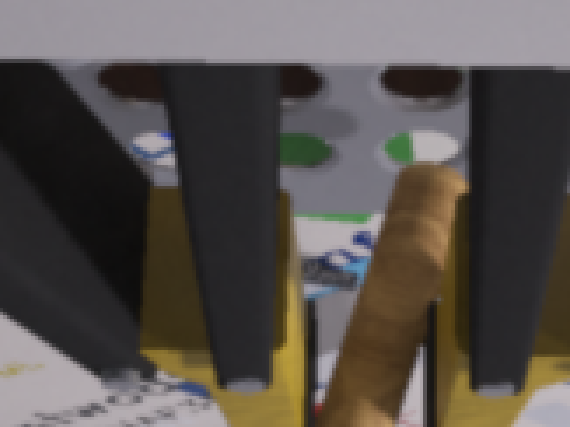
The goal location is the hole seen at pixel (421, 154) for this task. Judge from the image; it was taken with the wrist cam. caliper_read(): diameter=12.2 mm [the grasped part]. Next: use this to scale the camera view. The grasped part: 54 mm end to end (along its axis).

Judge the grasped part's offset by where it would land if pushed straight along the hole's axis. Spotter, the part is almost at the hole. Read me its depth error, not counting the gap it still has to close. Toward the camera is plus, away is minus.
+12.3 mm

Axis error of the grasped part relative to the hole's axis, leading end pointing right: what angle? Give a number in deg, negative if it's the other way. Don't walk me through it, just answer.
18

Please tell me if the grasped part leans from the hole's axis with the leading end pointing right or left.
right

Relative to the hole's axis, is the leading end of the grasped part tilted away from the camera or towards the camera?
towards

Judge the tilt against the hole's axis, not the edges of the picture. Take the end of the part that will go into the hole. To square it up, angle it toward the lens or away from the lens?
Away from the lens
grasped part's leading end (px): (438, 171)
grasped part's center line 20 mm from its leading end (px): (400, 289)
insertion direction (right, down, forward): [0.01, -0.97, 0.25]
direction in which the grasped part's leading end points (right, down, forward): [0.31, -0.95, 0.09]
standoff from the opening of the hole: 9.6 mm
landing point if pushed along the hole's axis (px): (438, 117)
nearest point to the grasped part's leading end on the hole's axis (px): (420, 206)
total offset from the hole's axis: 12.6 mm
